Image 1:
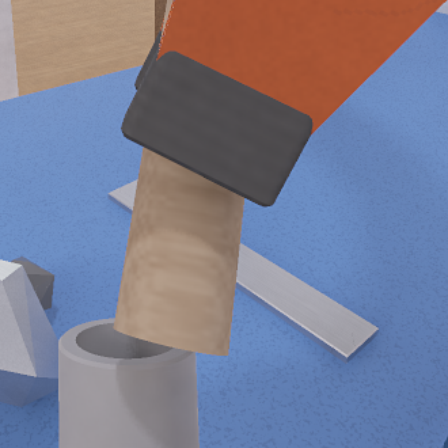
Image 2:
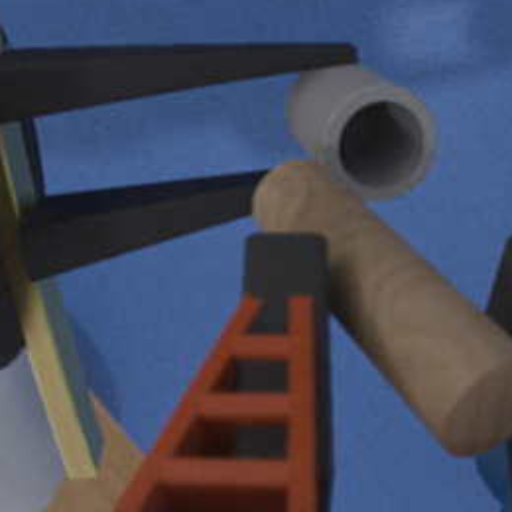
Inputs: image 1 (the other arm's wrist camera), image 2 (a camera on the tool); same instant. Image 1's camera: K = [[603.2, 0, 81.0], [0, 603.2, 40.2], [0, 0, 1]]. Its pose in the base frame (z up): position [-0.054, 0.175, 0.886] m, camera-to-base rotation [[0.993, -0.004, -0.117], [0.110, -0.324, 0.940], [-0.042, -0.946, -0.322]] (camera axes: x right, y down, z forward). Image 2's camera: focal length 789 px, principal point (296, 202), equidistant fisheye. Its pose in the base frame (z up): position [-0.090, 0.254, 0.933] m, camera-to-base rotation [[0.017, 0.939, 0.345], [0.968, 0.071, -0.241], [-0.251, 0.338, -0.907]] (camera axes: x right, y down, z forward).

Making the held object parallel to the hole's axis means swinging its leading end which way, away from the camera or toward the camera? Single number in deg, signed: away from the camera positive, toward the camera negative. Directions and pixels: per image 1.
14

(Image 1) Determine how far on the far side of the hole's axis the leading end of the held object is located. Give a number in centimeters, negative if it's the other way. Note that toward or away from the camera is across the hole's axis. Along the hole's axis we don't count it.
-1.45

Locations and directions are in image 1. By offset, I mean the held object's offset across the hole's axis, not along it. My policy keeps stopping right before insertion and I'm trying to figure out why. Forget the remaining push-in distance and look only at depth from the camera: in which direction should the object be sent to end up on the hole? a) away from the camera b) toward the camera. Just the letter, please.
a

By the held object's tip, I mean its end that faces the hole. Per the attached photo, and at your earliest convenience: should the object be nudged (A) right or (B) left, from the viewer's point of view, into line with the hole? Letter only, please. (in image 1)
B

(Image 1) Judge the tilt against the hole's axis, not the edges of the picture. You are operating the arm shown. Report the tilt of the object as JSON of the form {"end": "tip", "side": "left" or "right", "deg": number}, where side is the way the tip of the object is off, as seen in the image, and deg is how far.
{"end": "tip", "side": "left", "deg": 11}
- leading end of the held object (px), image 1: (169, 340)
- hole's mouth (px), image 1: (126, 339)
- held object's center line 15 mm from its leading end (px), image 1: (188, 201)
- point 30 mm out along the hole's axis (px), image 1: (120, 111)
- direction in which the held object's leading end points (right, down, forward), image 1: [-0.20, 0.92, -0.33]
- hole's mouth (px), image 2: (382, 145)
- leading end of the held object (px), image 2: (293, 199)
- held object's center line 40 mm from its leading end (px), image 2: (458, 372)
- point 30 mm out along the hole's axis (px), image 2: (462, 209)
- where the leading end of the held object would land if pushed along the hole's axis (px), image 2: (287, 188)
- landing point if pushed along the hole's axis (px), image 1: (171, 388)

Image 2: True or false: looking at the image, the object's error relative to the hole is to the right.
False

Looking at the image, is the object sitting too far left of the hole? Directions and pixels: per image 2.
Yes
